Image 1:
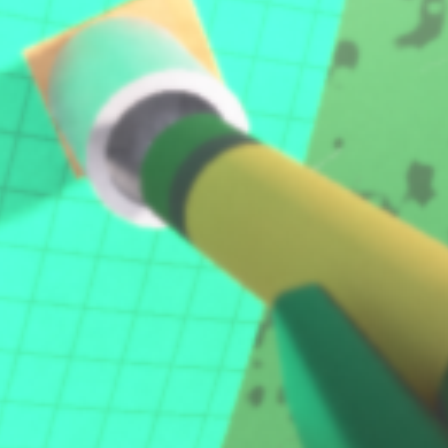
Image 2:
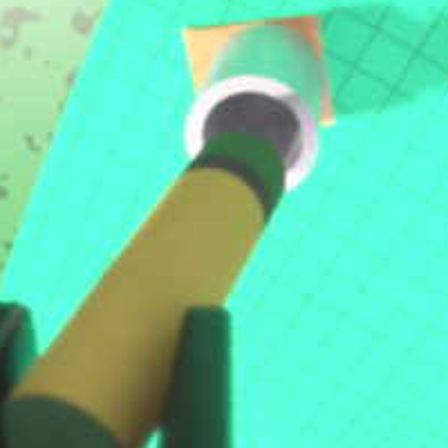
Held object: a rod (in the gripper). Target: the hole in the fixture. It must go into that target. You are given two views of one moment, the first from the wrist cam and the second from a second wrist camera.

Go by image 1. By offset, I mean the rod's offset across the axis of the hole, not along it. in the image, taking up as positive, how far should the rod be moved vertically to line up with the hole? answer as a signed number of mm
-1 mm

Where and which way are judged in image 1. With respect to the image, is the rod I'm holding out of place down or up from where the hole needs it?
up

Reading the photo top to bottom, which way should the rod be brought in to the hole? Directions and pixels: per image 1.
Toward the bottom

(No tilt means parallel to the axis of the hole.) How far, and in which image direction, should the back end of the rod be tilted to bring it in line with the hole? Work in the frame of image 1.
9° to the left

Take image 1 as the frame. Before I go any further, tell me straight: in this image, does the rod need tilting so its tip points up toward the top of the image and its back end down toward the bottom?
Yes
